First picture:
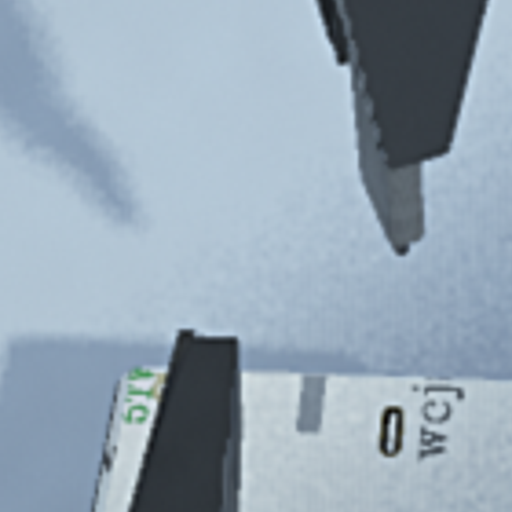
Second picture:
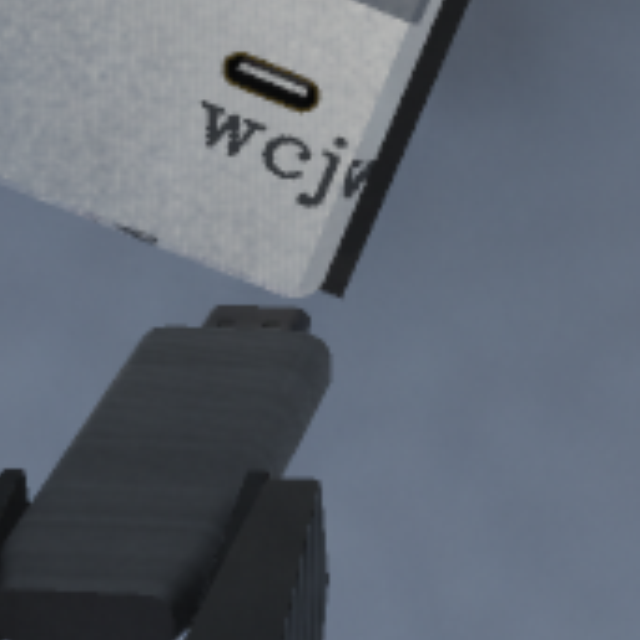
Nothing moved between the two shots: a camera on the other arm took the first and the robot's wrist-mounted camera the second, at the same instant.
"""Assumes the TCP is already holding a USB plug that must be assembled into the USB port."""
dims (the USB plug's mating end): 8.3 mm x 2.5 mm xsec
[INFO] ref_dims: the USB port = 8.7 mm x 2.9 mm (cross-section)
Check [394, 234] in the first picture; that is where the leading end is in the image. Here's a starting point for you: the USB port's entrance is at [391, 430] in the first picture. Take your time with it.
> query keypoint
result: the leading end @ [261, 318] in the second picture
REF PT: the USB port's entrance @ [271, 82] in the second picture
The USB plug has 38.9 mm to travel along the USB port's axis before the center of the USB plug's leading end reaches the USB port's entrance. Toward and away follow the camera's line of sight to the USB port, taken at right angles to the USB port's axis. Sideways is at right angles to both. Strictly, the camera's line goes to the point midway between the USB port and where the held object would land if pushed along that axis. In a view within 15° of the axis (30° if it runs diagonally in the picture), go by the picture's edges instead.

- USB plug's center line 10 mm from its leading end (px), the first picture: [391, 193]
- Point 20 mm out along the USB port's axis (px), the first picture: [386, 355]
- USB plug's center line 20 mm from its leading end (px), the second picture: [190, 438]
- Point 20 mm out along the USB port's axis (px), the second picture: [223, 171]
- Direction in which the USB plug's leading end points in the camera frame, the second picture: [0.06, -0.40, 0.91]
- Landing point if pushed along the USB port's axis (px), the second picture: [347, 125]
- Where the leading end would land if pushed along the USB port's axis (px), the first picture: [403, 388]

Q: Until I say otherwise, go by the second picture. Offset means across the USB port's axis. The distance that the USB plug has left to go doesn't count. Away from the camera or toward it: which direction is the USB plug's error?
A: Away from the camera.

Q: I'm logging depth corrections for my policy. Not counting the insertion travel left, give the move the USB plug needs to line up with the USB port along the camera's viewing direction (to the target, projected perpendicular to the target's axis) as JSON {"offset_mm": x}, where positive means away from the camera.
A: {"offset_mm": -0.7}

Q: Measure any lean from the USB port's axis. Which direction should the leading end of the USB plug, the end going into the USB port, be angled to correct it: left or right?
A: left

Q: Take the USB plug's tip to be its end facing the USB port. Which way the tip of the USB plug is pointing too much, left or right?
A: It points too much to the right.

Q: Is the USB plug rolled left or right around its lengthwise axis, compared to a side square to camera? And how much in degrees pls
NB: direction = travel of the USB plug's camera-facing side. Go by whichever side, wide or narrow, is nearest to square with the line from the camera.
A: 31° left

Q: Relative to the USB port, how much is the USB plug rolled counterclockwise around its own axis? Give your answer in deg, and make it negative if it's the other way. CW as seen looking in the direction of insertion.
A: 24

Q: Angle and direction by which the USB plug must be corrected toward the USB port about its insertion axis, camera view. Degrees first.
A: 24° clockwise

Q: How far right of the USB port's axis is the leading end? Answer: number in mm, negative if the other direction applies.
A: 8.0

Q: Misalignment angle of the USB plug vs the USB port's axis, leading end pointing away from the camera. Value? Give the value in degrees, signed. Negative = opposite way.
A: 0

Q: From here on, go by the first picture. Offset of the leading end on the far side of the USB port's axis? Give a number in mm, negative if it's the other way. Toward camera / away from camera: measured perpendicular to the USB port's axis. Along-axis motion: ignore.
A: 7.8

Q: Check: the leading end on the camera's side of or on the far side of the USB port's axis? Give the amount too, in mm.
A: 7.8 mm to the far side
